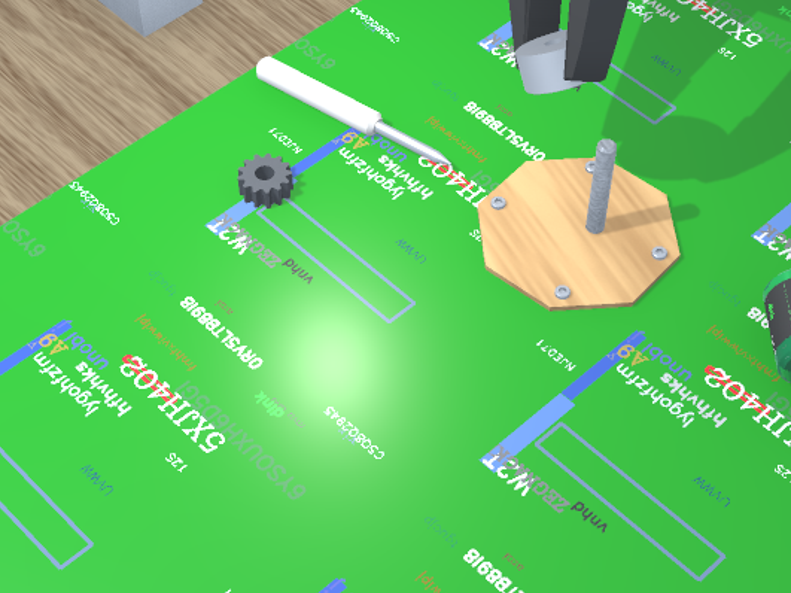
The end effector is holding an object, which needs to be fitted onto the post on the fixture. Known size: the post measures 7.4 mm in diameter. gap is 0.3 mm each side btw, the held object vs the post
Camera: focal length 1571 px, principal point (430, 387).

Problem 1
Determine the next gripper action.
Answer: Swing the object's top 21° right and 28° towards the camera, pivoting on its leading end. Move the object 18.9 mm right and 20.9 mm towards the camera. Then push it straight on.
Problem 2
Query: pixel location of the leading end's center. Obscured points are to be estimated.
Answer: (564, 79)
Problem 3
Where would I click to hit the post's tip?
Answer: (607, 143)
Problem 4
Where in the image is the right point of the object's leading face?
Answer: (604, 69)
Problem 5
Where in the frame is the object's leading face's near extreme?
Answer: (555, 92)
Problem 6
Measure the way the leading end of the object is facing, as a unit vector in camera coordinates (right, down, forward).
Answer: [0.28, 0.88, 0.39]
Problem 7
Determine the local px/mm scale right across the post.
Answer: 2.7
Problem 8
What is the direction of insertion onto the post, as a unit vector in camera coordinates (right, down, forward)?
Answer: [-0.01, 0.58, 0.81]
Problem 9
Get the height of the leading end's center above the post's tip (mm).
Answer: 9.9
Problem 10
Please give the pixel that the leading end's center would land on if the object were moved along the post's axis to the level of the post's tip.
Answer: (562, 98)
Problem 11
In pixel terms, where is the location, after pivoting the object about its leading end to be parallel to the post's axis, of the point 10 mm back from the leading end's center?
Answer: (566, 59)
